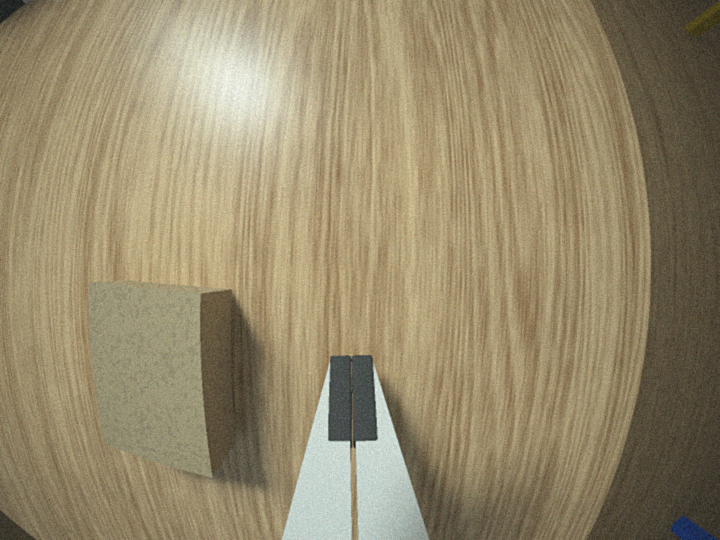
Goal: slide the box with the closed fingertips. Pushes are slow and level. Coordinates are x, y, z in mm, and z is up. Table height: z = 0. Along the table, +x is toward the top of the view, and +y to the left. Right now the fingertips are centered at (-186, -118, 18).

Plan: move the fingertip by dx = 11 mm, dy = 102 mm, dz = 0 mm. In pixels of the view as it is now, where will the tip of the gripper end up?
(146, 326)

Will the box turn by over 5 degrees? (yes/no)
yes

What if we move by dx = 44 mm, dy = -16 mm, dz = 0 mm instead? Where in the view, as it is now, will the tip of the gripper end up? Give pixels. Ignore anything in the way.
(389, 258)

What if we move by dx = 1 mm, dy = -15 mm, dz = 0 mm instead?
(386, 357)
